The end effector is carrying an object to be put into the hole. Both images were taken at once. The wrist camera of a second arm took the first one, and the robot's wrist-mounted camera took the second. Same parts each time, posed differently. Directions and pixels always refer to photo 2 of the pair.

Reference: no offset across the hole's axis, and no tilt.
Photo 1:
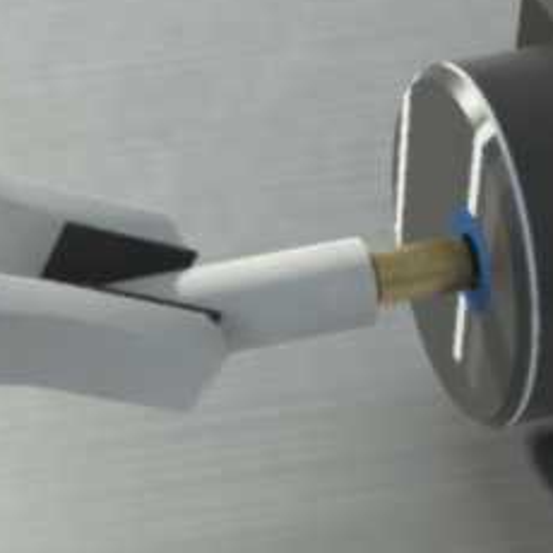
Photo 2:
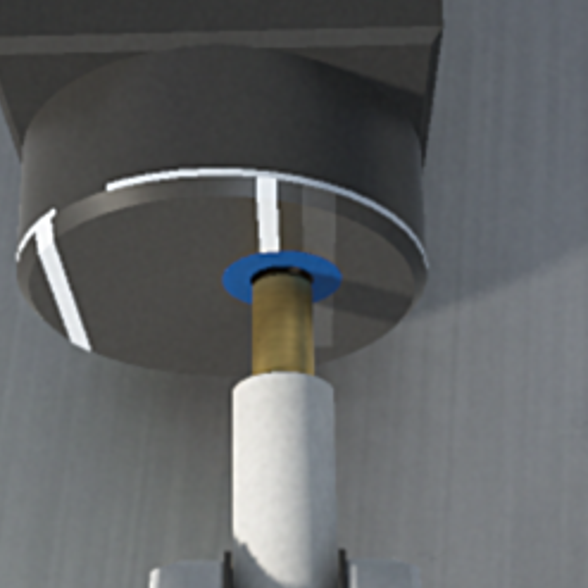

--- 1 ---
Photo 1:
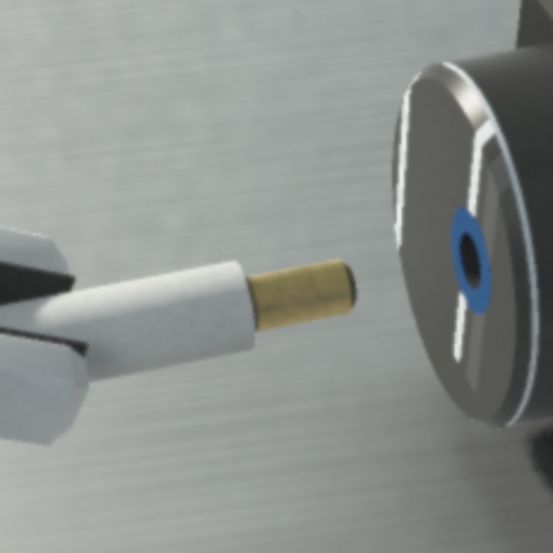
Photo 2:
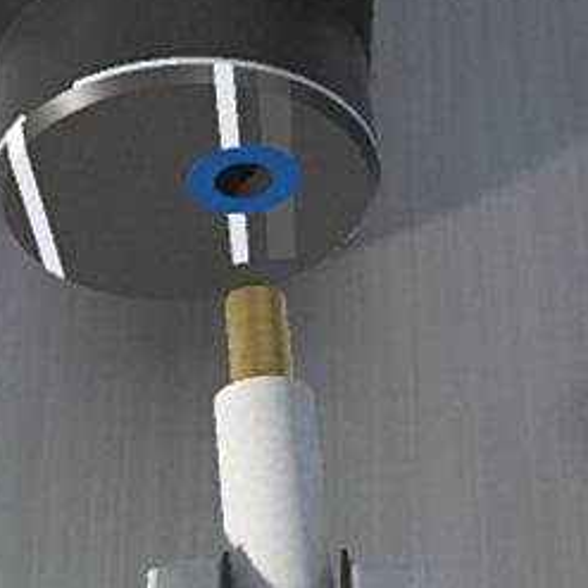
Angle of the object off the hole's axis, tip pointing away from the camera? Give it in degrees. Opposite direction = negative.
0
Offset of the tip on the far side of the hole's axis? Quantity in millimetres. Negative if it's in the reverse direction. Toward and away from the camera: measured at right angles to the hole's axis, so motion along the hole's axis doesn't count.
+0.1
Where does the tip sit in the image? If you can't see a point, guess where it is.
[254, 293]
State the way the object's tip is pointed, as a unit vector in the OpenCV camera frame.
[-0.08, -0.92, 0.39]
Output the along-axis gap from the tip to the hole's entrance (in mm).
12.5

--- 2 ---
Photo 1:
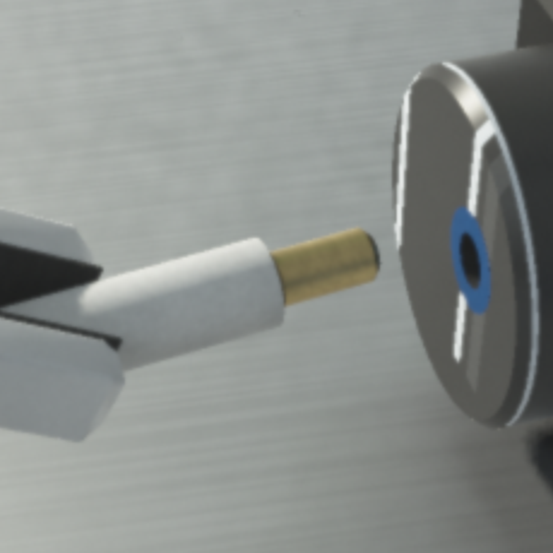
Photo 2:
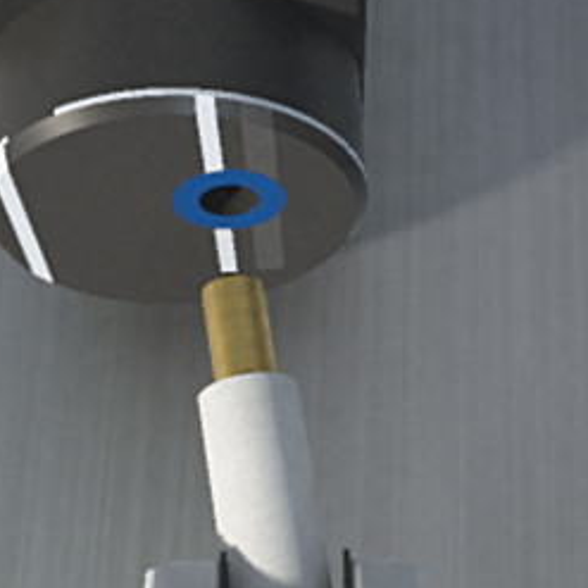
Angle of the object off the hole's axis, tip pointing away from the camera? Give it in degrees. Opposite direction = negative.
-1
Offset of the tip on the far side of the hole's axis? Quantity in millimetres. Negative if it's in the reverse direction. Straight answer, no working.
-3.5
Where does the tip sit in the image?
[231, 281]
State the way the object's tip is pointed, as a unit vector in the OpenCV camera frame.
[-0.15, -0.94, 0.30]
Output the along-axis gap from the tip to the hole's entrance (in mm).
10.4

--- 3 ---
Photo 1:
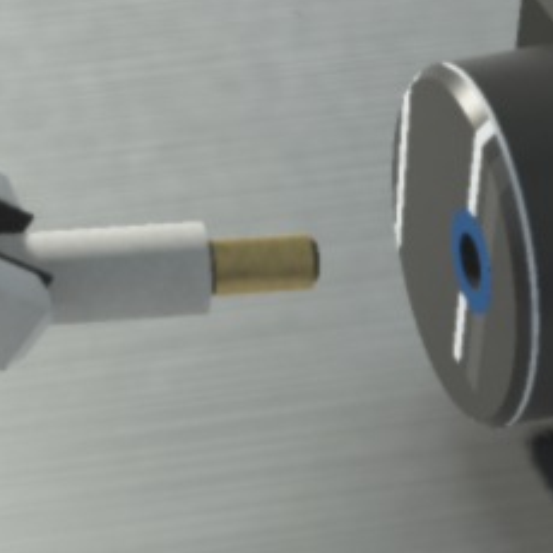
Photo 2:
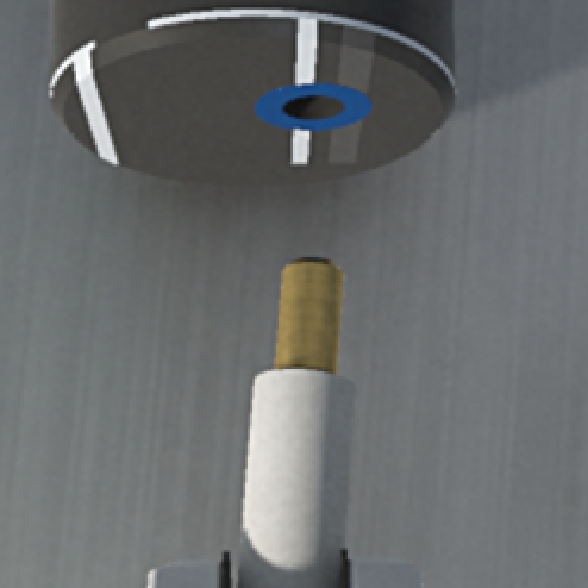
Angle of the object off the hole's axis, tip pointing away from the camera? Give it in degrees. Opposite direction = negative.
+5
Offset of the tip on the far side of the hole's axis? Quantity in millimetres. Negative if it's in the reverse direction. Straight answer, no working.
-3.7
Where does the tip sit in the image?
[314, 265]
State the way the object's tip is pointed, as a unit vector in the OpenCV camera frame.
[0.08, -0.98, 0.21]
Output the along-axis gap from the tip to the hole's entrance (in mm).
16.1

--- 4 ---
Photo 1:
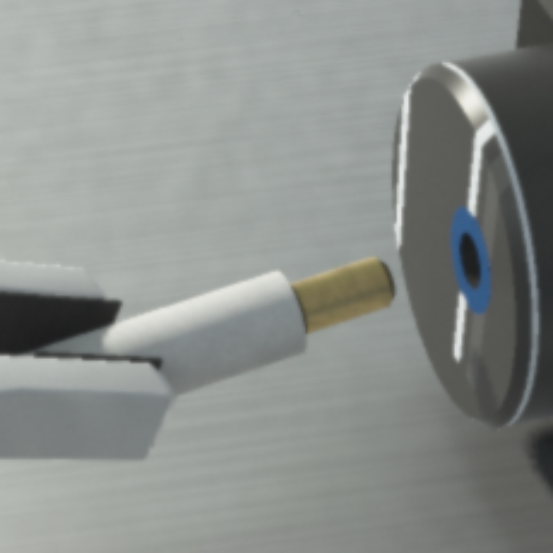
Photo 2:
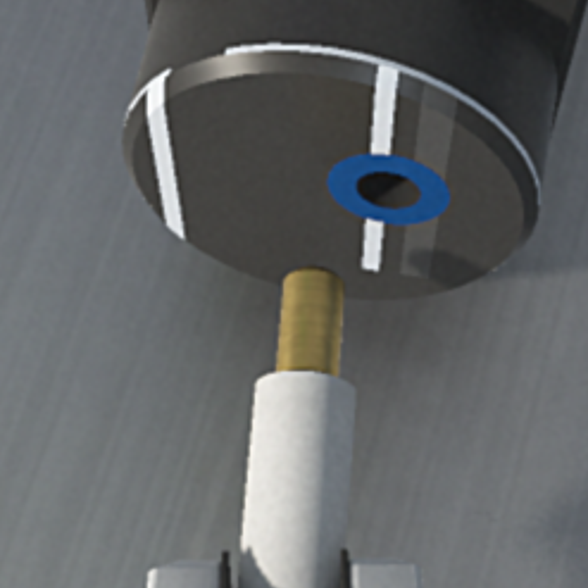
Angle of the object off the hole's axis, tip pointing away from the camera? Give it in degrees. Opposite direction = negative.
-3
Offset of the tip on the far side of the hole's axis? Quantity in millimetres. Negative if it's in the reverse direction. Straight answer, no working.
+5.4
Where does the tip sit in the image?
[315, 275]
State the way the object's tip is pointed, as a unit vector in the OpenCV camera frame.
[0.08, -0.96, 0.28]
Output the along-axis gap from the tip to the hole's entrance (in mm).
6.7
